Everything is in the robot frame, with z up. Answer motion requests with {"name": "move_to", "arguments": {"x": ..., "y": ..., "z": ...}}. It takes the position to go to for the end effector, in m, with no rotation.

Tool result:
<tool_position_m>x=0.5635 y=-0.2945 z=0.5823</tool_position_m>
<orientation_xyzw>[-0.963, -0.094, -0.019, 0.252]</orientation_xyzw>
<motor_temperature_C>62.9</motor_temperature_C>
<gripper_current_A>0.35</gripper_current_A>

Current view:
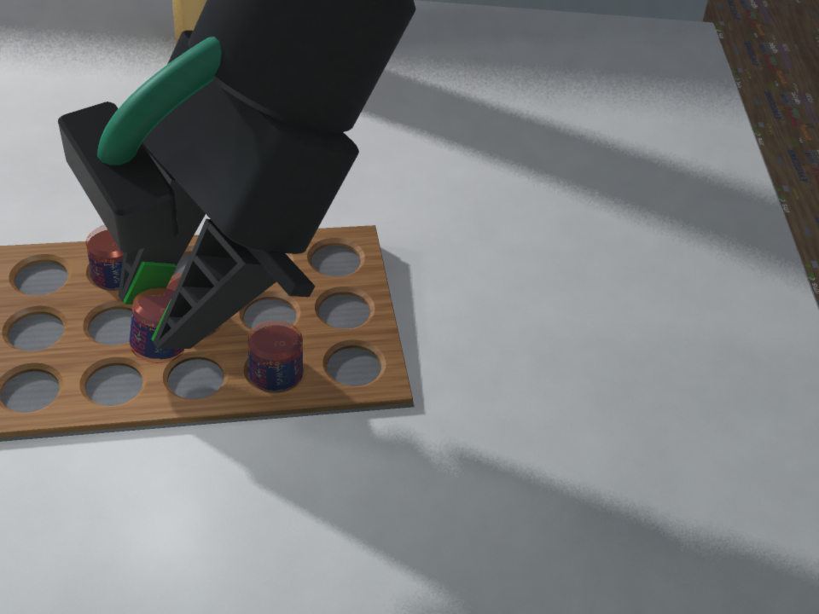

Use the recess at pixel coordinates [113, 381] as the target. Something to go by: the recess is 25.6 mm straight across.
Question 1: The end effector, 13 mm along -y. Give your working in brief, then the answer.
Now at x=0.5635 y=-0.2945 z=0.5823
Move by x=0.0000 y=-0.0130 z=0.0000
x: 0.5635 + 0.0000 = 0.5635
y: -0.2945 - 0.0130 = -0.3075
z: 0.5823 + 0.0000 = 0.5823
Answer: {"name": "move_to", "arguments": {"x": 0.5635, "y": -0.3075, "z": 0.5823}}
